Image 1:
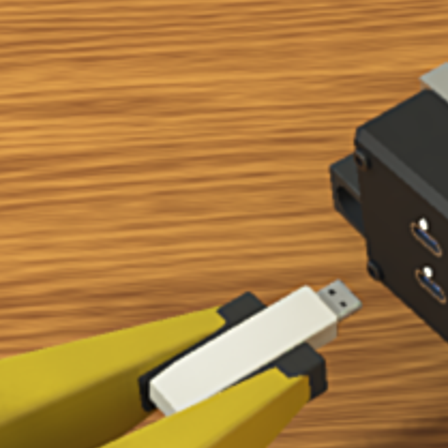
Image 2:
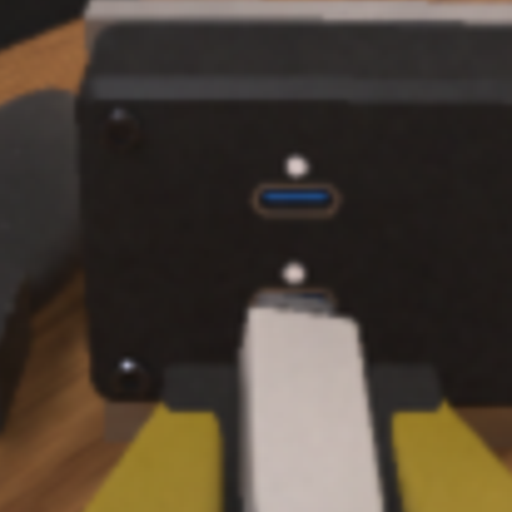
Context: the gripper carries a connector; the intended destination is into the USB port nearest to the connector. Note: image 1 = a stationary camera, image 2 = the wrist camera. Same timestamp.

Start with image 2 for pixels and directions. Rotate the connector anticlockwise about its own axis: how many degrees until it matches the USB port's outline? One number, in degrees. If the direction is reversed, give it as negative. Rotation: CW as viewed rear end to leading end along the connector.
9.5
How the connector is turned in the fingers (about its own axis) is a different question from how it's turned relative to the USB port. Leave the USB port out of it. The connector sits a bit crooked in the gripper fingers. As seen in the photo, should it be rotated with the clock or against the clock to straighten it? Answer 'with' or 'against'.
against
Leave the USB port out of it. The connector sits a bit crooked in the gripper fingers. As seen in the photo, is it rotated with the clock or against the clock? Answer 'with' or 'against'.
with
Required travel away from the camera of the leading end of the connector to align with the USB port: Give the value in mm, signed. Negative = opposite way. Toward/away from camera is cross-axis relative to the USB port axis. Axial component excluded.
-2.7
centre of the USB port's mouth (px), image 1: [426, 239]
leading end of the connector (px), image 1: [350, 294]
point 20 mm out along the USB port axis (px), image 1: [346, 287]
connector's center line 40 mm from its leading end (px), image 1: [184, 393]
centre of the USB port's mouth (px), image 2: [296, 199]
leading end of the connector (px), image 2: [295, 305]
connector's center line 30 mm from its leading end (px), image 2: [308, 472]
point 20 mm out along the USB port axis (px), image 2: [298, 287]
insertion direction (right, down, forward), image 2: [0.03, -0.45, 0.89]
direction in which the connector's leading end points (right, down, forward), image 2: [0.00, -0.42, 0.91]
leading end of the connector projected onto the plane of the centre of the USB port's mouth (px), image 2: [293, 221]
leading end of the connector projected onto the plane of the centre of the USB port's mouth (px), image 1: [426, 248]
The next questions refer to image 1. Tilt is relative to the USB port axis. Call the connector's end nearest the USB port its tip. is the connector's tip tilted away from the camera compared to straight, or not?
yes
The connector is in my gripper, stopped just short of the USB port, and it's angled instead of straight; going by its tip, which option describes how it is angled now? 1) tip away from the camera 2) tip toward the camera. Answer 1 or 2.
1
